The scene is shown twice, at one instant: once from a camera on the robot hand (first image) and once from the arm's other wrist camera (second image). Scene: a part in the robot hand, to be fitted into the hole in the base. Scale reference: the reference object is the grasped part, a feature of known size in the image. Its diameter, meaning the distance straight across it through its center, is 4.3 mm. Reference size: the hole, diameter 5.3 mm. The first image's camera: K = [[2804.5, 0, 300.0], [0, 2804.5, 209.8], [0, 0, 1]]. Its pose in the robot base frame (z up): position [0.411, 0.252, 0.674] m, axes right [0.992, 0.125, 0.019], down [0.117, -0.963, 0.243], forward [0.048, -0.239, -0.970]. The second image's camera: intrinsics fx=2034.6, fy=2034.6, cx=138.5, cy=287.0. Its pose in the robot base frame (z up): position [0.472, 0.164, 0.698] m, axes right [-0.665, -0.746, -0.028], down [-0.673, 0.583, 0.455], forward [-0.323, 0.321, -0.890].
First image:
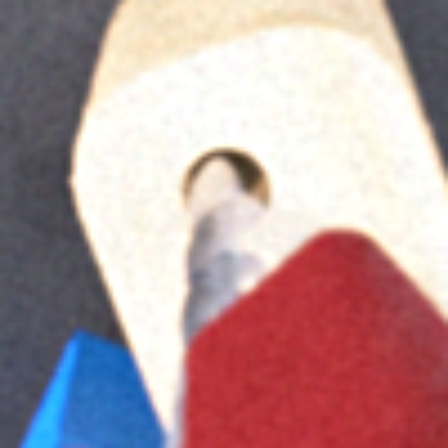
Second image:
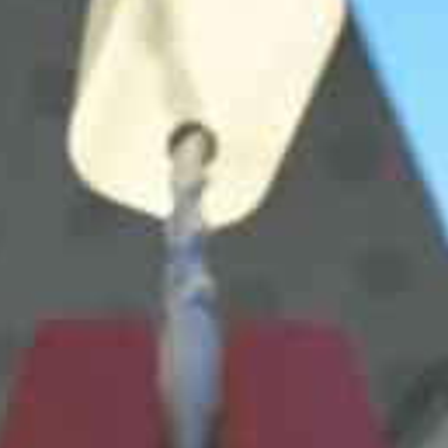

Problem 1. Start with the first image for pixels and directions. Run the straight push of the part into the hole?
Yes. It's lined up and straight, so guide it straight in.
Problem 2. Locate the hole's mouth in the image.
(226, 190)
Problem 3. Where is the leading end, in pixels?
(226, 195)
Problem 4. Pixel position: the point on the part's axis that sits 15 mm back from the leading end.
(224, 264)
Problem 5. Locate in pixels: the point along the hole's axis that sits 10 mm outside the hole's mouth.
(225, 234)
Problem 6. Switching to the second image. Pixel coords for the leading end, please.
(192, 150)
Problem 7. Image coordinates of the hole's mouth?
(192, 146)
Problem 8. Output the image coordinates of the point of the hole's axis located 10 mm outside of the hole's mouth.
(191, 189)
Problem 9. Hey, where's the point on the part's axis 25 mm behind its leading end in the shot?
(190, 268)
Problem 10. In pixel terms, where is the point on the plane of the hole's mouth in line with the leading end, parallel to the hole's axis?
(192, 146)
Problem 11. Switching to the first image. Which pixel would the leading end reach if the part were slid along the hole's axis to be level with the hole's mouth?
(226, 190)
